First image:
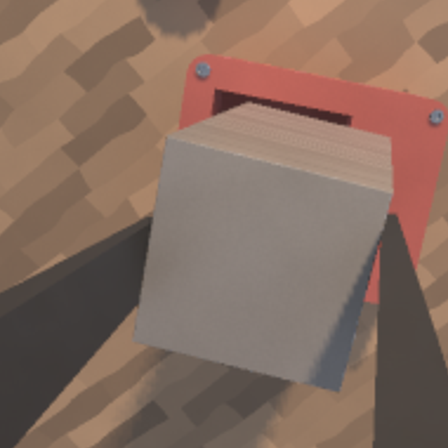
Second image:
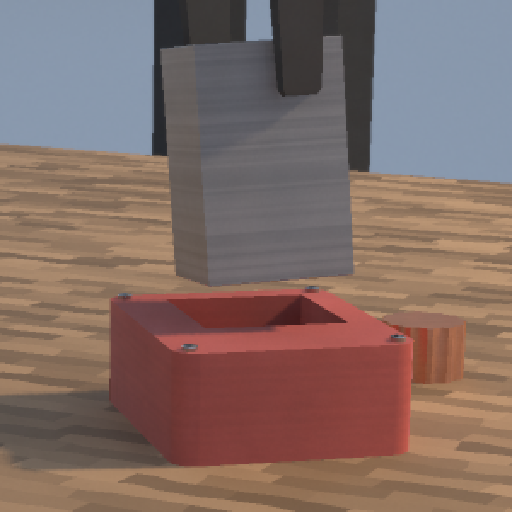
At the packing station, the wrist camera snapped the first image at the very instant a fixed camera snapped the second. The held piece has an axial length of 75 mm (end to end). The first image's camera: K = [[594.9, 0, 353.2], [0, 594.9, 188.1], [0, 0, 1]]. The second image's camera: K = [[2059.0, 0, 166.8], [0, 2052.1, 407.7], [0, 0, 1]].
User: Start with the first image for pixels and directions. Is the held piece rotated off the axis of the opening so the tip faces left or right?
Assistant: Right
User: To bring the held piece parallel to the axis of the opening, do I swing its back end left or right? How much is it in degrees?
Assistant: 7° right
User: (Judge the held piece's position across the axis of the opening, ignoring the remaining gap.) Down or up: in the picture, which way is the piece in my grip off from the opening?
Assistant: down
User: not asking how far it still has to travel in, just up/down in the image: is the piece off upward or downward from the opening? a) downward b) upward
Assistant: a
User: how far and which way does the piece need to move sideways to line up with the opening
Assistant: 11 mm left
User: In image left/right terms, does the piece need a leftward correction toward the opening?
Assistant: Yes
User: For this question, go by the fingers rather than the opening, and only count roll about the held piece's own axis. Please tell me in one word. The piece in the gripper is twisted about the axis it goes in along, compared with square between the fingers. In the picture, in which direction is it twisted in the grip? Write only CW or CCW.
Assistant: CW
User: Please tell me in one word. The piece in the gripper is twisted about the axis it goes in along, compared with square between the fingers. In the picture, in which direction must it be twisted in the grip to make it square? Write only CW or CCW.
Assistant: CCW
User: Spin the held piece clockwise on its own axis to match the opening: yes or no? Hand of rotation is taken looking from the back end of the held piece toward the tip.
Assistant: No
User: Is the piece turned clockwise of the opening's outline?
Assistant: Yes.
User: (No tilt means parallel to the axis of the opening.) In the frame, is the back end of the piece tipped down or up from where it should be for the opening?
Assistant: down
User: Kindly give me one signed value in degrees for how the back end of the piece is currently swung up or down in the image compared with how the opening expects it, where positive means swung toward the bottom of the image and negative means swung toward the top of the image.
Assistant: +2°
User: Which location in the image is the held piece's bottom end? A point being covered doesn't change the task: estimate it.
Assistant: (304, 188)
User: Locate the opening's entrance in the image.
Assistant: (272, 169)
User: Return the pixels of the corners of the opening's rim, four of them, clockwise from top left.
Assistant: (214, 88), (352, 115), (326, 245), (194, 222)
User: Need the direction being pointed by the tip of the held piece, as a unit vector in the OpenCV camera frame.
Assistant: [0.05, -0.23, 0.97]
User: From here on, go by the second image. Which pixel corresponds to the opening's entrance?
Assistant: (255, 310)
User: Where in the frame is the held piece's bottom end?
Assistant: (262, 275)
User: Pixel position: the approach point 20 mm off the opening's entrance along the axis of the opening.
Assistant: (257, 251)
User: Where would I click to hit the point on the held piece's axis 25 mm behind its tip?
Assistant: (258, 198)
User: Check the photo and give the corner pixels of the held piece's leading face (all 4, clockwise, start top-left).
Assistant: (175, 275), (311, 263), (354, 274), (209, 287)
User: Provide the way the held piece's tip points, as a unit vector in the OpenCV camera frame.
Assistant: [0.07, 0.99, 0.16]
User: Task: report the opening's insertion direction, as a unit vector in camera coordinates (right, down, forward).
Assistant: [-0.01, 0.97, 0.25]
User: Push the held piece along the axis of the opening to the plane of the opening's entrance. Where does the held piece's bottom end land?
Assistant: (261, 318)
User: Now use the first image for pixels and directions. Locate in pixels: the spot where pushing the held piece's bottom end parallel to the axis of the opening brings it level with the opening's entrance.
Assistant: (304, 180)
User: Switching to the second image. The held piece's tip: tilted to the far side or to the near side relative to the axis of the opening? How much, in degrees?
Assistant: 5° to the near side
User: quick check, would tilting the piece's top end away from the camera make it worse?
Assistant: yes
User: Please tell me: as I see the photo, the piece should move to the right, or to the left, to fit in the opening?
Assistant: To the left
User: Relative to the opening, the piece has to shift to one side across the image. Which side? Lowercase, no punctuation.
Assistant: left
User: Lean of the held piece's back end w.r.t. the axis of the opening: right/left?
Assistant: Left
